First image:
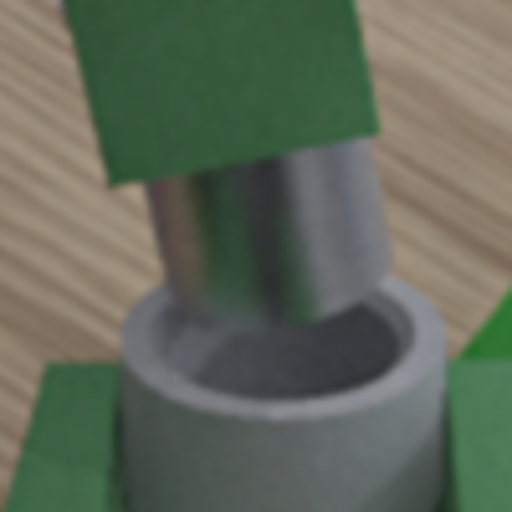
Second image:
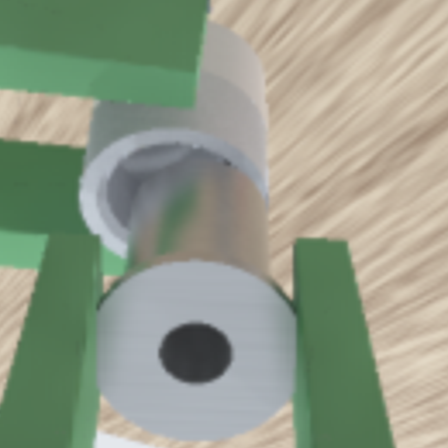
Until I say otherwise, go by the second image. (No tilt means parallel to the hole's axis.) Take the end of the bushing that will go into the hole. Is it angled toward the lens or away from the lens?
Away from the lens
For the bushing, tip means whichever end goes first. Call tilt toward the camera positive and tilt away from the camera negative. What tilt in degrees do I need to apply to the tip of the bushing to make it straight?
+11°
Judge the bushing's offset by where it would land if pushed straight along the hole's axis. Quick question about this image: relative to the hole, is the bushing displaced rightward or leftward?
It's displaced rightward.
